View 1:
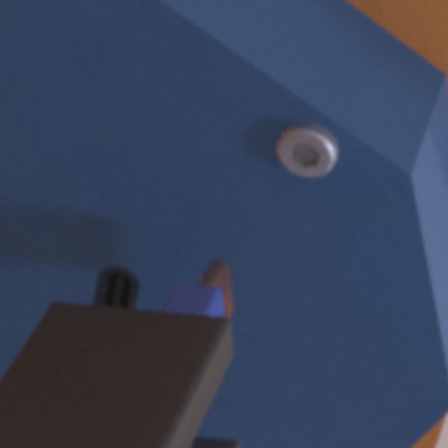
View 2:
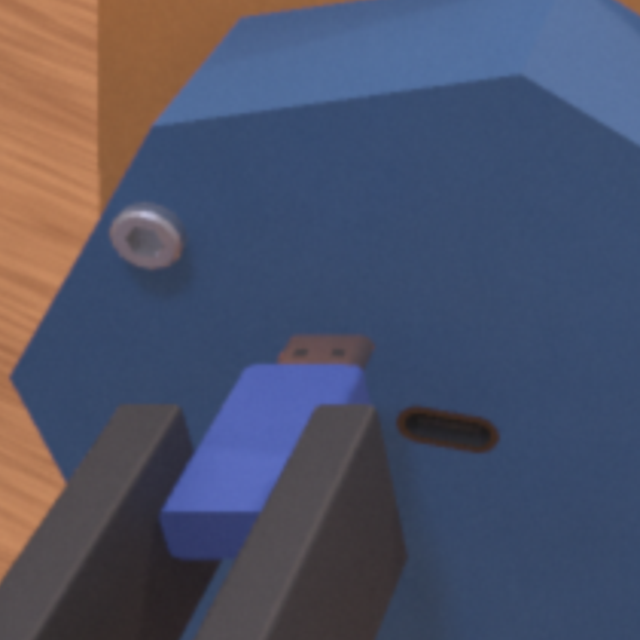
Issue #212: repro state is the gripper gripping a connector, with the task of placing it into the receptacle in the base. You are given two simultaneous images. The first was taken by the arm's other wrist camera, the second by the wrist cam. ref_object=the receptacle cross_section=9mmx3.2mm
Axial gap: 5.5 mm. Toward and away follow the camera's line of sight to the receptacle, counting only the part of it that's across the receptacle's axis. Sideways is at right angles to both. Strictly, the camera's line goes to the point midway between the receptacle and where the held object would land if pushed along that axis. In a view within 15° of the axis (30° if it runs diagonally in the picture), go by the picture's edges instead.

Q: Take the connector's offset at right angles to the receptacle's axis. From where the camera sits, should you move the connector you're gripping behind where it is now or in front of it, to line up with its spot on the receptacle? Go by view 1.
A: Behind
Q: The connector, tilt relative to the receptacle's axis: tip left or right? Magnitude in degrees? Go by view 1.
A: 1° right
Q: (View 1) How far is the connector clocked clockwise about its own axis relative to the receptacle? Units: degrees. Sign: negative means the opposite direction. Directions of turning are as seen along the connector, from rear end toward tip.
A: -13
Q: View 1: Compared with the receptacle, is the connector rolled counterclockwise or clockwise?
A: Counterclockwise
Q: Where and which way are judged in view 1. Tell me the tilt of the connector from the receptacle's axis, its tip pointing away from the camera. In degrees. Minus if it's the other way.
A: 1
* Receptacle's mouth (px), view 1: (115, 300)
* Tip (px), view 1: (221, 287)
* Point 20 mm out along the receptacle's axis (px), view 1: (52, 407)
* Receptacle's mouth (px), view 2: (448, 429)
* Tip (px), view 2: (332, 343)
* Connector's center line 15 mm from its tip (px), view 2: (282, 438)
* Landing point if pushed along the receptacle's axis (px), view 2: (348, 312)
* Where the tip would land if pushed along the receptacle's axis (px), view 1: (234, 260)
